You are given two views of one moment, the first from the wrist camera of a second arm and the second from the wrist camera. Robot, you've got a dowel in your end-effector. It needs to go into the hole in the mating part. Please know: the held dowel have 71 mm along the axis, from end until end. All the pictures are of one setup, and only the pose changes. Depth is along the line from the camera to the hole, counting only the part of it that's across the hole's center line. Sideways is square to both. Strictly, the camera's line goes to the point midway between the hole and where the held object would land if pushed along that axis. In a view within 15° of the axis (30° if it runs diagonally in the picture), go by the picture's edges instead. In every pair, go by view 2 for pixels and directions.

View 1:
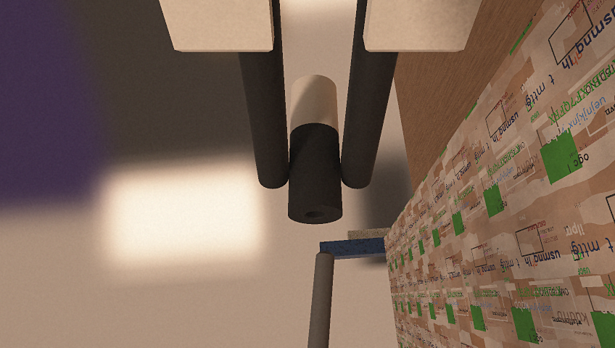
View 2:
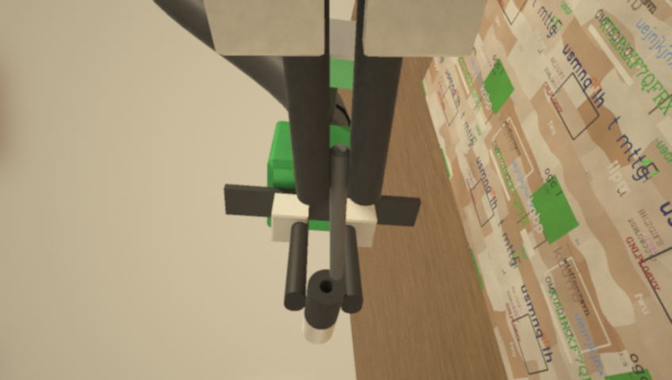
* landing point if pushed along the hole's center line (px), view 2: (333, 287)

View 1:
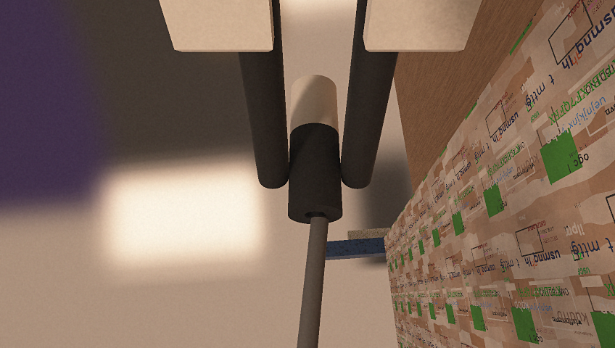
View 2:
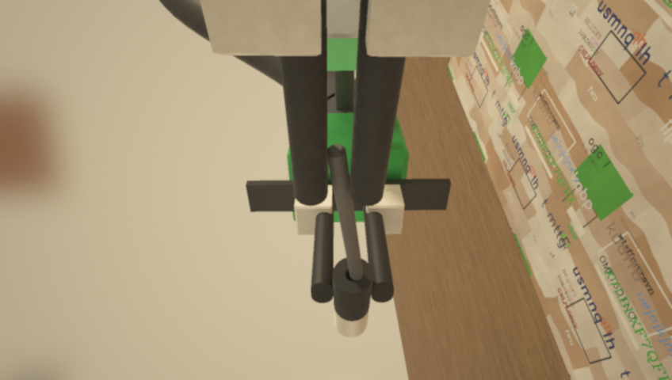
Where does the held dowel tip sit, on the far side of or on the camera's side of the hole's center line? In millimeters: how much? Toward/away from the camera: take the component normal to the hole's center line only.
0.5 mm to the camera's side
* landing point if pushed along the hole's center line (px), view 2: (356, 275)

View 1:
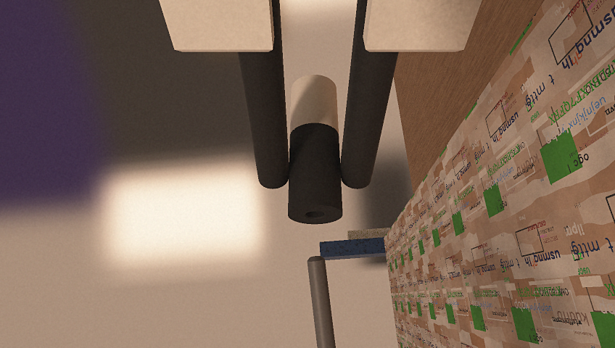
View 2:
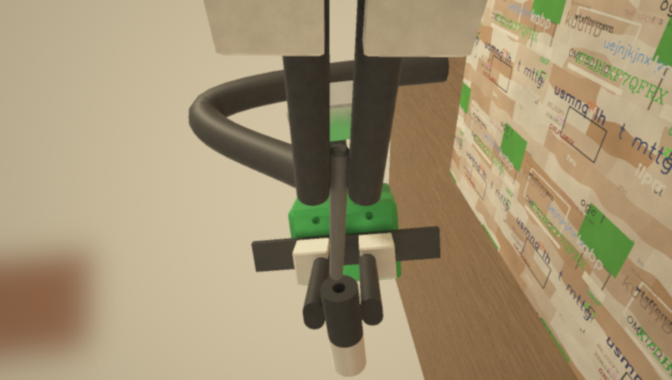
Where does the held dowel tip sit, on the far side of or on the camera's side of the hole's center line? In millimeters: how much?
5.0 mm to the camera's side
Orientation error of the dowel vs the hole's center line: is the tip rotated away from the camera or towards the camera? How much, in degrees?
21 degrees away
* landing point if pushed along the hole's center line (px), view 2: (339, 295)

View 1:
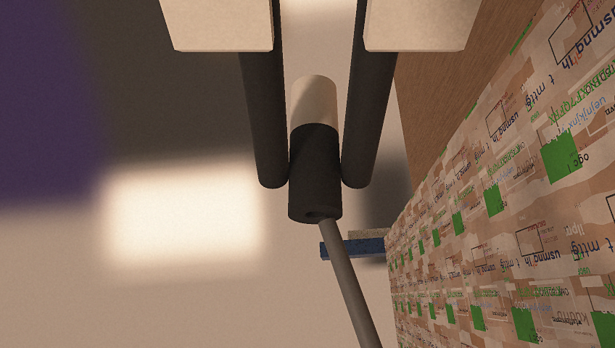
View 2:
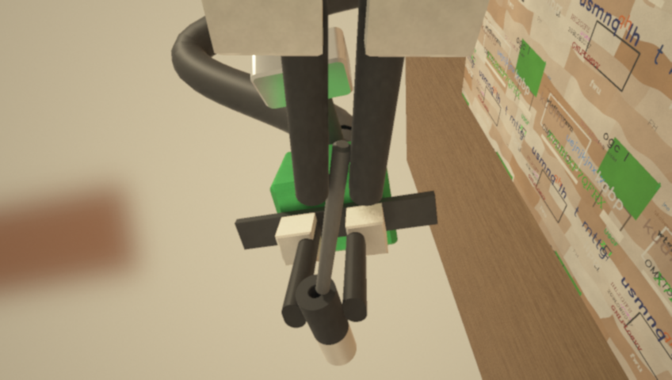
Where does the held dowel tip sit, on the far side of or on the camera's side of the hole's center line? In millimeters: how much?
1.5 mm to the camera's side
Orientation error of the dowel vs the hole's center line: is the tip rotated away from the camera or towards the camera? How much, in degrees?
7 degrees away
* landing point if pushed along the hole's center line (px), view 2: (323, 291)
